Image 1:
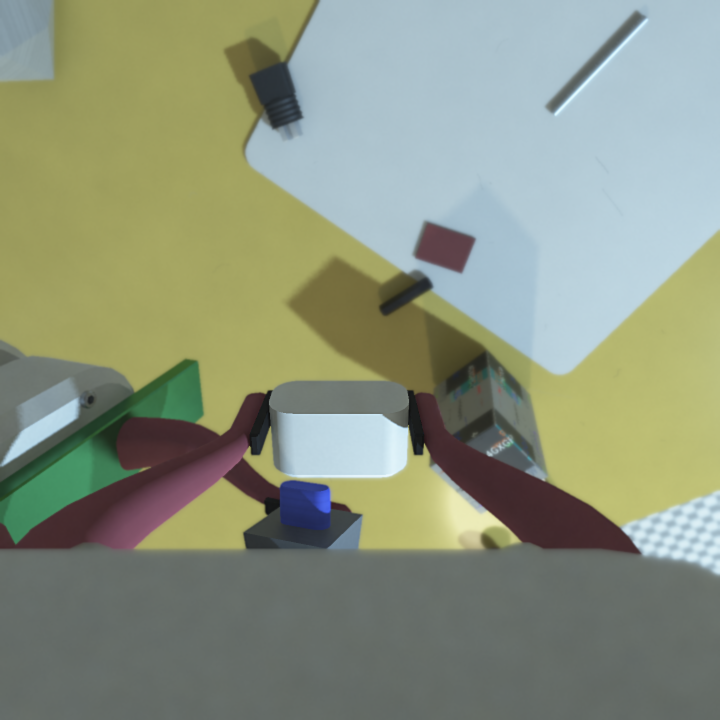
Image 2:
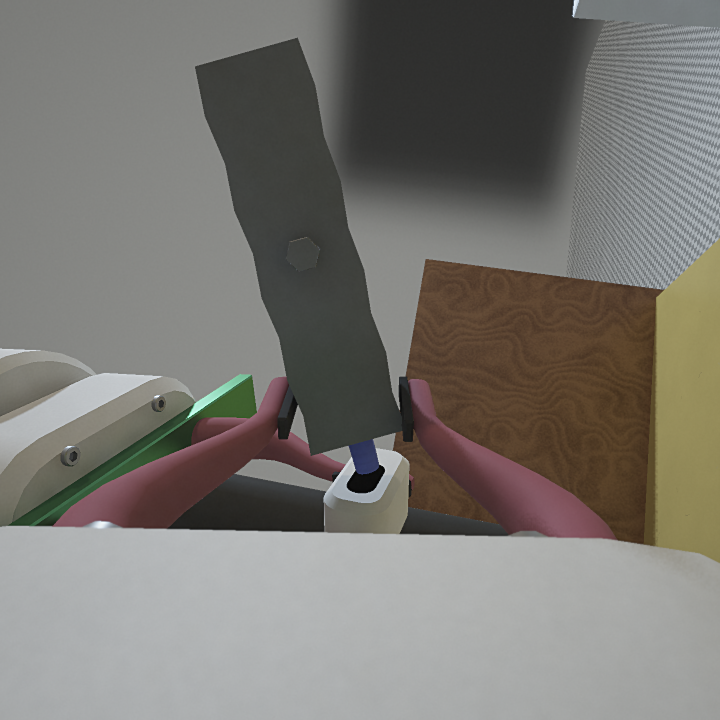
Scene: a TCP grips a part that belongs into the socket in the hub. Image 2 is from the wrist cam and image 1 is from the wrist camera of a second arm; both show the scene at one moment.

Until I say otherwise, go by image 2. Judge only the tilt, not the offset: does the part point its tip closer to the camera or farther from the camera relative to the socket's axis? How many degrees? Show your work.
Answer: If it were straight, the part would be seen about 61° from end-on
It's seen about 67° from end-on
Its rear end leans 67 - 61 = 6° farther from the camera, so its tip points closer to the camera
=> closer, 6°
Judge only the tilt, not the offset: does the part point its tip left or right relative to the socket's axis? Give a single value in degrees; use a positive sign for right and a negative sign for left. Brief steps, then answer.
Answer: Tip at x=366, y=462
50 mm back along its center line: x=301, y=234
If it were straight, that would be at x=368, y=226
The difference has a component of 68.6 px left
At about 5.2 px/mm, that's 68.6 / 5.2 = 13.2 mm
Its rear end leans asin(13.2 / 50) = 15° that way, so its tip points right
=> +15
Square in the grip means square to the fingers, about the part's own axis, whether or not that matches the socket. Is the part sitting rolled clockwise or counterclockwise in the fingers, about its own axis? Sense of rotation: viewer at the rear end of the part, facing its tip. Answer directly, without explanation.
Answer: counterclockwise
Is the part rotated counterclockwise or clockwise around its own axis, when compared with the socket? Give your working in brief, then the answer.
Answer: Across its tip, its midline runs from x=355, y=465 to x=377, y=459
Matched to the socket, that would run from x=356, y=463 to x=377, y=461
So it's rolled about 23° counterclockwise
=> counterclockwise
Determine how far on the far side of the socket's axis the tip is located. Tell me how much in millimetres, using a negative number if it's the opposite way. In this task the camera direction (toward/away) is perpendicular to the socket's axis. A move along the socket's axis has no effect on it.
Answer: -6.5
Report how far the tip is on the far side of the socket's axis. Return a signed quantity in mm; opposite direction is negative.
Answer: -6.5
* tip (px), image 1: x=304, y=485
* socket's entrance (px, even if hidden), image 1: x=330, y=461
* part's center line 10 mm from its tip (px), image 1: x=305, y=527
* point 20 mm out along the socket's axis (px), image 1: x=332, y=535
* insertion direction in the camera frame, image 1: [0.00, -0.92, -0.39]
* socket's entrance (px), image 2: x=366, y=477
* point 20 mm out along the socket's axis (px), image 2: x=366, y=398
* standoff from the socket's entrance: 7.7 mm
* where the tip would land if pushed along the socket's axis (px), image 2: x=366, y=492
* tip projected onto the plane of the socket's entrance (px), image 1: x=303, y=456
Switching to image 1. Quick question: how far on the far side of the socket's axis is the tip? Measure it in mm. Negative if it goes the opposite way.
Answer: +2.6
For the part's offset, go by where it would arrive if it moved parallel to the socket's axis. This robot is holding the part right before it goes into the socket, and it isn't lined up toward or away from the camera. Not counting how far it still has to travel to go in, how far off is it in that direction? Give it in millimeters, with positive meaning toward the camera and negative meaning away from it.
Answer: -2.6 mm
